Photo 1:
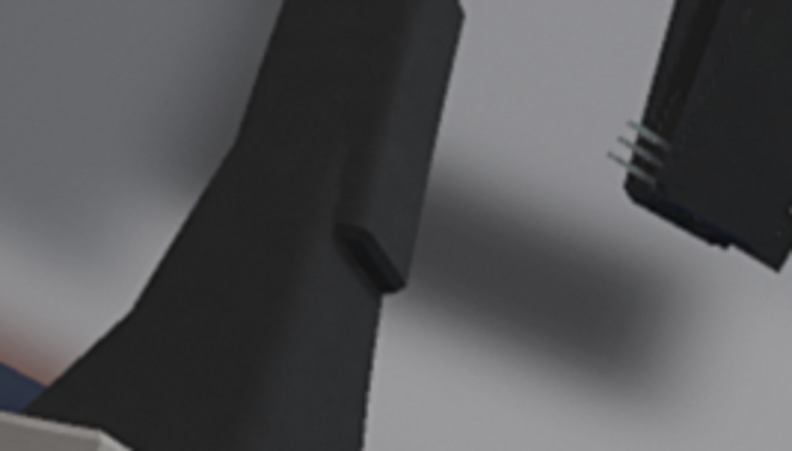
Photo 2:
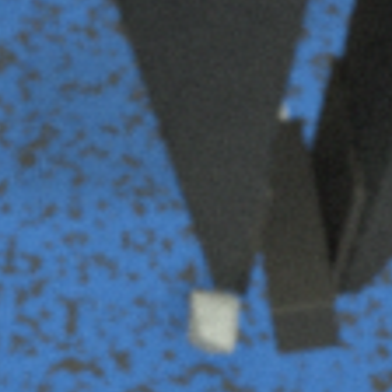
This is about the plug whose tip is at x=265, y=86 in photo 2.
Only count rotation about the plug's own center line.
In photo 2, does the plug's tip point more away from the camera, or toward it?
Away
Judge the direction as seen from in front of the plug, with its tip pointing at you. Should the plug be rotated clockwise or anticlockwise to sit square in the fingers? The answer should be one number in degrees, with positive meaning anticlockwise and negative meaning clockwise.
13
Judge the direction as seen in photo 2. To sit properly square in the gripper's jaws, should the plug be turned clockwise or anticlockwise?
Clockwise
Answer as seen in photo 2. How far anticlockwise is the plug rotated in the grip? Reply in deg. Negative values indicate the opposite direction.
13
